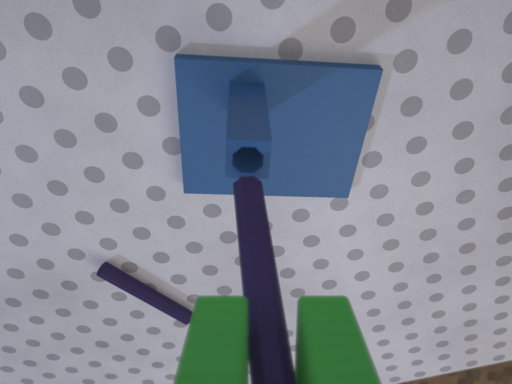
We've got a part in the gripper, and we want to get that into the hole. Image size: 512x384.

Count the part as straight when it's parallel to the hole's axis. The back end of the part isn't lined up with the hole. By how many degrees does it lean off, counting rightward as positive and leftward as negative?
+4°
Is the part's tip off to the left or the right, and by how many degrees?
The left, 4°
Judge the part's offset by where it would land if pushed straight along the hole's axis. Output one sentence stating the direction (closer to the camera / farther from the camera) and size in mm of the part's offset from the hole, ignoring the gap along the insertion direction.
The part is 6 mm farther from the camera.
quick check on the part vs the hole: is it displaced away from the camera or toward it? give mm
away from the camera, 6 mm
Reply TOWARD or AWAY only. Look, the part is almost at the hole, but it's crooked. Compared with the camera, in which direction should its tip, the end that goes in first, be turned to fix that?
AWAY
